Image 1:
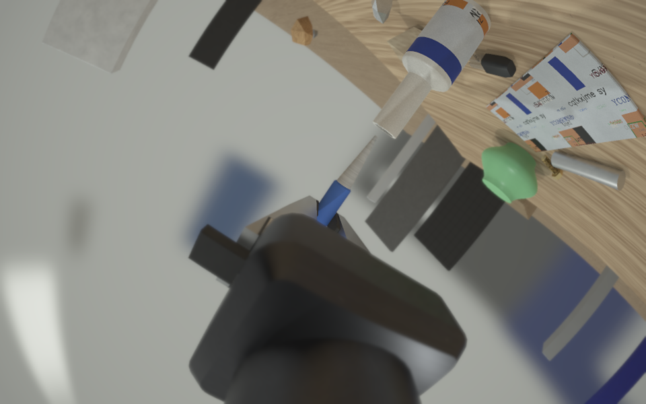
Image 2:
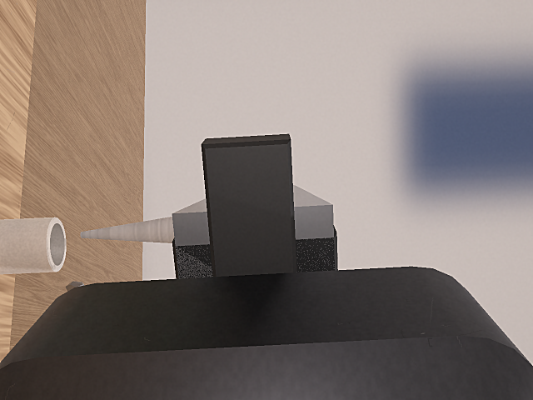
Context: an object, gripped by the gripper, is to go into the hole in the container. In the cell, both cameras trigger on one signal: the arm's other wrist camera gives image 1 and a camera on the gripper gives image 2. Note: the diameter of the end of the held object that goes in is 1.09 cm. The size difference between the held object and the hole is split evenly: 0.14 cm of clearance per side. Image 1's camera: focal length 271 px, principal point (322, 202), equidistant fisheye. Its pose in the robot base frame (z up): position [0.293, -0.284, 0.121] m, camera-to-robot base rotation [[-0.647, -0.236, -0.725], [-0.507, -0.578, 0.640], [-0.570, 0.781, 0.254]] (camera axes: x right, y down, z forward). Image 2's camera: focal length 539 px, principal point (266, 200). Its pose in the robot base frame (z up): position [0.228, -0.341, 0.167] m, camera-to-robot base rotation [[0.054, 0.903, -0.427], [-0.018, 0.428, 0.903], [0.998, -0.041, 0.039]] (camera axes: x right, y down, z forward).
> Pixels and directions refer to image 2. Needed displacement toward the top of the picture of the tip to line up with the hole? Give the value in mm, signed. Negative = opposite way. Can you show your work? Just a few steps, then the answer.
Tip at (81, 234), hole at (57, 244)
Gap along the axis ≈ 5.1 mm
Pushed straight in, it lands at (66, 235)
Its miss has a component of 8.4 px toward the top of the picture
Scale that way ≈ 3.0 px/mm
Offset = 8.4 / 3.0 = 2.8 mm
Answer: -2.8
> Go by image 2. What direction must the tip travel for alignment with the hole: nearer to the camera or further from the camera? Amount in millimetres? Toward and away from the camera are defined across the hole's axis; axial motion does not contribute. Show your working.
Image 2: tip at (81, 234), hole at (57, 244)
Image 1: tip at (376, 136), hole at (383, 130)
Let g be the gap along the axis, d the offset away from image 2's camera, and s the offset downward in image 2
s ≈ -2.8 mm
In image 2 it looks 7.7 mm out along the axis: 0.95 g + 0.33 d = 7.7
In image 1 it looks -1.7 mm across the axis (right is positive): -0.47 d - 0.88 s = -1.7
Solving: g = 5.0 mm, d = 8.9 mm
Answer: 8.9 mm nearer
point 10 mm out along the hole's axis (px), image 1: (374, 143)
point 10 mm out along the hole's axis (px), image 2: (88, 243)
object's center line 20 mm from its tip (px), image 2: (139, 231)
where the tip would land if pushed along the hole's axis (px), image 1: (381, 129)
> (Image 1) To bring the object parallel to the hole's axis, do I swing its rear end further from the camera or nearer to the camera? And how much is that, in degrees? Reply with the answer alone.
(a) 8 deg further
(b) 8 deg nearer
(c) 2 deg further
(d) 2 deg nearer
c
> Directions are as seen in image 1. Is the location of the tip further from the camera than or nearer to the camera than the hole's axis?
further
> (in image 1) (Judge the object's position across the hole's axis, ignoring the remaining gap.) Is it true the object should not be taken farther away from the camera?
Yes
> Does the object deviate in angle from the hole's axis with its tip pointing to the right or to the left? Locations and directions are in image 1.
left
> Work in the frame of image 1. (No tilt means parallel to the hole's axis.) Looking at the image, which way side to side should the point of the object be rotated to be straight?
Right
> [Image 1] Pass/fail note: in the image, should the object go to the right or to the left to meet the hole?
To the right
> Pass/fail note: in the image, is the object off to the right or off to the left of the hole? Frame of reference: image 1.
Off to the left
